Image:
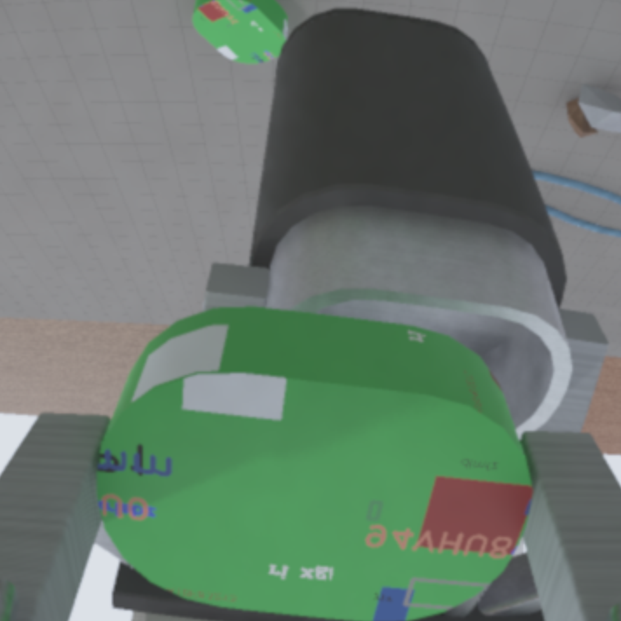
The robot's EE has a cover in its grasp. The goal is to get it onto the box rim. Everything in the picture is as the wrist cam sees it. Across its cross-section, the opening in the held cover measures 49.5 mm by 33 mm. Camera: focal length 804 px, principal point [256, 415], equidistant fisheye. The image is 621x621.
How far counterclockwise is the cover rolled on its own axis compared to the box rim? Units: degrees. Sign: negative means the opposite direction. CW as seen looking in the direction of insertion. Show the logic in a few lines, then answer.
Across its leading end, its midline runs from [124, 411] to [500, 453]
Matched to the box rim, that would run from [124, 409] to [499, 455]
So it's rolled about 1° counterclockwise
So: 1
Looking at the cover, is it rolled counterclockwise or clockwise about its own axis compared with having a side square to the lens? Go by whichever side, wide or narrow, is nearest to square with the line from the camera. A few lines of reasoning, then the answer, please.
Across its leading end, its midline runs from [124, 411] to [500, 453]
Square to the camera, that would run from [126, 430] to [504, 435]
So it's rolled about 7° clockwise
So: clockwise
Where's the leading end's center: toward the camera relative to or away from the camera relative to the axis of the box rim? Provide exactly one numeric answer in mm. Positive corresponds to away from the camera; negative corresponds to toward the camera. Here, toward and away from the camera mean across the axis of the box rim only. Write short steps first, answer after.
Leading end at [315, 433], box rim at [417, 378]
Gap along the axis ≈ 15.1 mm
Pushed straight on, it lands at [318, 357]
Its miss has a component of 23.9 px toward the camera
Scale that way ≈ 4.76 px/mm
Offset = 23.9 / 4.76 = 5.0 mm
So: -5.0
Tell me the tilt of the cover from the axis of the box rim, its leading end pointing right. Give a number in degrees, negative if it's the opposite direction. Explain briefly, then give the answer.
Leading end at [315, 433]
10 mm back along its center line: [314, 477]
If it were straight, that would be at [313, 491]
The difference has a component of 2.8 px right
At about 7.82 px/mm, that's 2.8 / 7.82 = 0.4 mm
Its tail end leans asin(0.4 / 10) = 2° that way, so its leading end points left
So: -2
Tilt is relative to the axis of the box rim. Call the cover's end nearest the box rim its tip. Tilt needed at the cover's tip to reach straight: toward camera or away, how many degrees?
Toward, 14°
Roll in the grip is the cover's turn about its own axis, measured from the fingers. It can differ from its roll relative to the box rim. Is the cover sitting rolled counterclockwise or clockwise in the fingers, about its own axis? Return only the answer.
clockwise
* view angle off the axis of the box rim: 45°
